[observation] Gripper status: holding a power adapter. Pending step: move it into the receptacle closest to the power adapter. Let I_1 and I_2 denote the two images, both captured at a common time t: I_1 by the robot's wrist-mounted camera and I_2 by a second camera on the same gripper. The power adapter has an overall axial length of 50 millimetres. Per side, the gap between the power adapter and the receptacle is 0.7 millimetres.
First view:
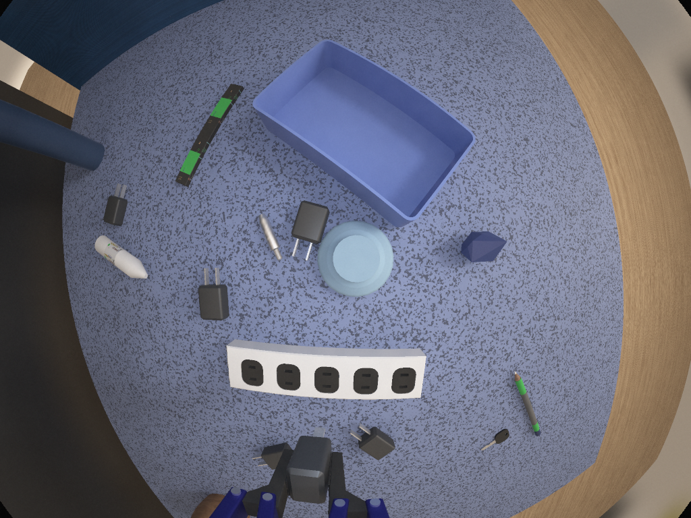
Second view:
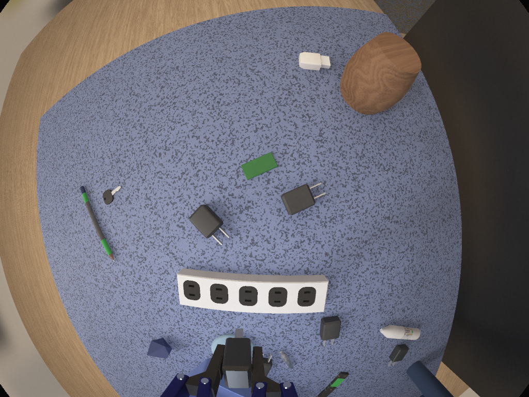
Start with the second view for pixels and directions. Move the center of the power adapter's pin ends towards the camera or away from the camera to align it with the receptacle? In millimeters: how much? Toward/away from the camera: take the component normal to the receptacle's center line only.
Away, 2.7 mm
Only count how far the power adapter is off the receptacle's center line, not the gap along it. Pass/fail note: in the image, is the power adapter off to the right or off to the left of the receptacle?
Off to the left
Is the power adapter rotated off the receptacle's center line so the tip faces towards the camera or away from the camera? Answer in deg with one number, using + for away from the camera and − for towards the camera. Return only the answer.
-2
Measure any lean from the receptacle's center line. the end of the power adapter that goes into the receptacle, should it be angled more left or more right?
right
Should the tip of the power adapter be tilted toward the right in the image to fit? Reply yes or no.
yes
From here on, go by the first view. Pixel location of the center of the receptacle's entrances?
(326, 380)
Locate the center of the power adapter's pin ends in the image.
(320, 435)
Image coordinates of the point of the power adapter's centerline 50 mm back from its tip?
(305, 489)
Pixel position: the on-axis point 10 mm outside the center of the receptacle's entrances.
(326, 385)
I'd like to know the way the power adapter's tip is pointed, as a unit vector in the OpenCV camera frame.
[0.07, 0.04, 1.00]
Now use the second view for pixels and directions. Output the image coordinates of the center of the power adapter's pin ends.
(239, 334)
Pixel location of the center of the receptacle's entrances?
(248, 296)
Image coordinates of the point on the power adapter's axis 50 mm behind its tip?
(237, 379)
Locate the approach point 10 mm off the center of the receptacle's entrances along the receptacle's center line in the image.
(247, 300)
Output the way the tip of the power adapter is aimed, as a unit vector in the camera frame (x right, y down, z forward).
[-0.07, -0.04, 1.00]
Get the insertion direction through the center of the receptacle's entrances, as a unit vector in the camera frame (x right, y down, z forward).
[0.00, 0.00, 1.00]
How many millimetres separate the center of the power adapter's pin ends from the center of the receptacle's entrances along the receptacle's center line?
78.8 mm
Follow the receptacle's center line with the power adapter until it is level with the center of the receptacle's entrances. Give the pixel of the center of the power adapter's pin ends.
(247, 294)
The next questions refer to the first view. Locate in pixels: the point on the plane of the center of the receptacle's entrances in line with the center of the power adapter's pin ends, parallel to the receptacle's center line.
(328, 383)
